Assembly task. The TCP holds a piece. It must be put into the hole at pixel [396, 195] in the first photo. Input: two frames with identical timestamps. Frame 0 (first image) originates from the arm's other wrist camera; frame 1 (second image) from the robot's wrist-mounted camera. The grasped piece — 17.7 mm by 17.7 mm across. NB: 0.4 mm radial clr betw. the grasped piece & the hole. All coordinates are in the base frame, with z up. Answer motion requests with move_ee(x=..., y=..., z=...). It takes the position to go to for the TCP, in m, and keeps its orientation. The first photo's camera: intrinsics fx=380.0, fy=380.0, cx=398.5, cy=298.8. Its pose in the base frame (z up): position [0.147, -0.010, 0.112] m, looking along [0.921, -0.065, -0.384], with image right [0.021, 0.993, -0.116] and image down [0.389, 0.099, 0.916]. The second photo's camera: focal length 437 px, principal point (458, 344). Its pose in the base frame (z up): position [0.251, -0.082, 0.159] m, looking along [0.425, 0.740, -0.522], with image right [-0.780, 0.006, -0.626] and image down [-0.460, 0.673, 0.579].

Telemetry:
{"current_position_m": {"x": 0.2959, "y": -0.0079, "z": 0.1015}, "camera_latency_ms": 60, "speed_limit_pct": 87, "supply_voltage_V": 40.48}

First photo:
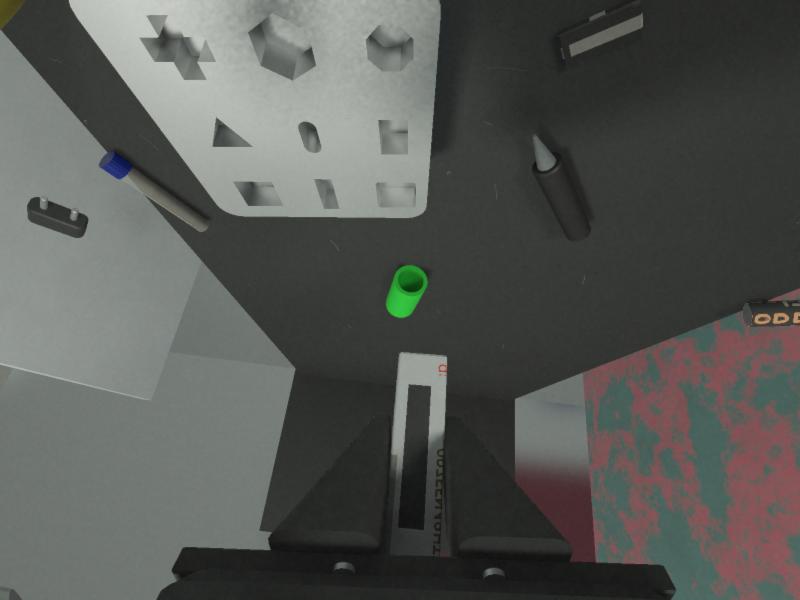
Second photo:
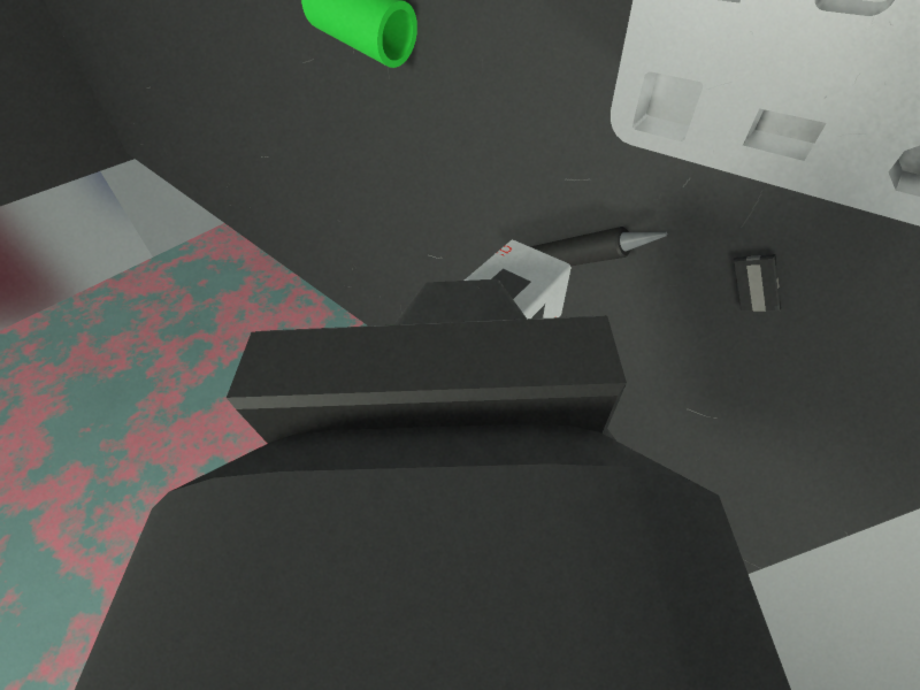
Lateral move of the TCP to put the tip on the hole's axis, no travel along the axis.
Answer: move_ee(x=0.2986, y=-0.0204, z=0.1026)
